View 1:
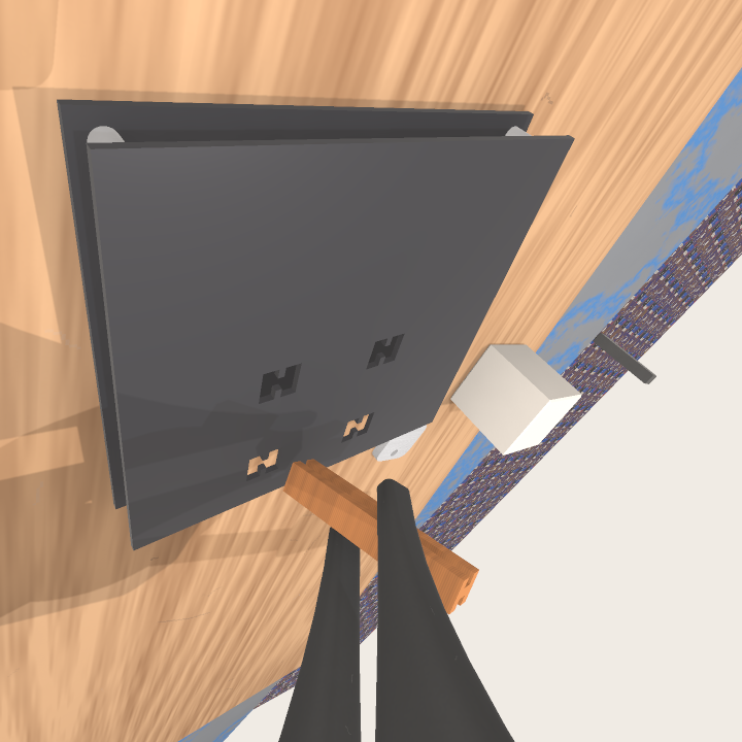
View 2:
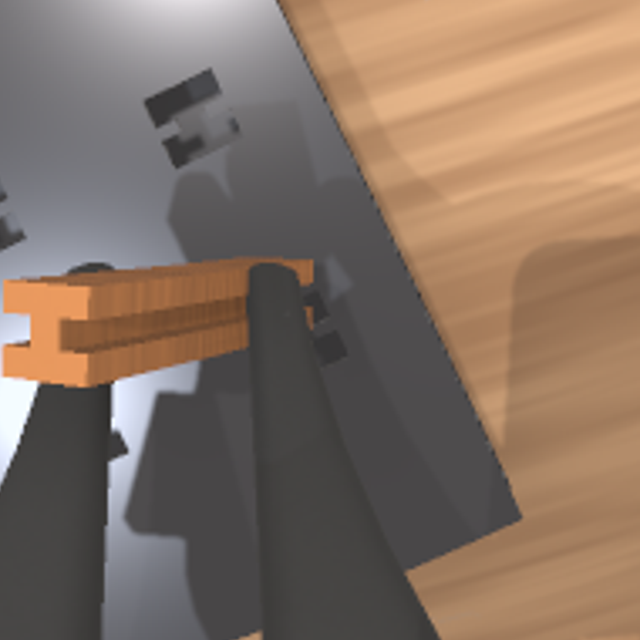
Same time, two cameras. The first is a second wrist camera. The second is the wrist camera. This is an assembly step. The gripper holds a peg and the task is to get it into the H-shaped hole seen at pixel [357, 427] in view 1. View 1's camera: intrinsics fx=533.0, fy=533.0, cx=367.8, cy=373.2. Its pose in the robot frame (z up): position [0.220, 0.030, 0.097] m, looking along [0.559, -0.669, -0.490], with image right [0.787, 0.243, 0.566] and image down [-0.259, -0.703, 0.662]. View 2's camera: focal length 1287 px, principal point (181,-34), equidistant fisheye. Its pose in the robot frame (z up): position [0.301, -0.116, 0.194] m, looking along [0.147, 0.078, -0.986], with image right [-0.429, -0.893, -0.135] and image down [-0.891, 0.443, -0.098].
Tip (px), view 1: (298,474)
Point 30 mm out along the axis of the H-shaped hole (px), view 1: (415,501)
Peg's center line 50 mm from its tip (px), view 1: (445,578)
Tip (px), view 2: (279,293)
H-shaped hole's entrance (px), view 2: (192,118)
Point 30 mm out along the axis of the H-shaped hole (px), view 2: (158,124)
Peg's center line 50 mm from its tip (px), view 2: (75,328)
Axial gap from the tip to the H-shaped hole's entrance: 6.5 mm
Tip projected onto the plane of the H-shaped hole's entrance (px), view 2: (282,285)
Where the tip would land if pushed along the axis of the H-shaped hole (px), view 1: (287,457)
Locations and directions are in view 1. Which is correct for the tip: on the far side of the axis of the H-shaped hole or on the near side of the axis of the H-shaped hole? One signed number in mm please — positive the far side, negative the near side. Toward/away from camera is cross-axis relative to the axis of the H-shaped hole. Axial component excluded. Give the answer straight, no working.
-11.8
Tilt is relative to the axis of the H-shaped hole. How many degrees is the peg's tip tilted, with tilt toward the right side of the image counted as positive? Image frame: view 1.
-18°
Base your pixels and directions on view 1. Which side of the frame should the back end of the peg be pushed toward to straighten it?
Left
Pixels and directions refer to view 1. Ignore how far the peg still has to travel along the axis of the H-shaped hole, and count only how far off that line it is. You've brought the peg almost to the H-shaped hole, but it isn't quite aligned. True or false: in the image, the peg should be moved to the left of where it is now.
False
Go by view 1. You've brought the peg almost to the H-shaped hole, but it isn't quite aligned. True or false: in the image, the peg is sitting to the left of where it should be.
True
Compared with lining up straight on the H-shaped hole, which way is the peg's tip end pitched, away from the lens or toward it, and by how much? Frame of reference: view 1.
Away from the lens, 7°
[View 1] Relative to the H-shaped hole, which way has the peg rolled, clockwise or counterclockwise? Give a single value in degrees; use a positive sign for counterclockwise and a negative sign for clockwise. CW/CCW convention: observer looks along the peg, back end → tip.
-26
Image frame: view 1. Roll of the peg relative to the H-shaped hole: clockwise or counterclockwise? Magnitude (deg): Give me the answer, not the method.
Clockwise, 26 deg
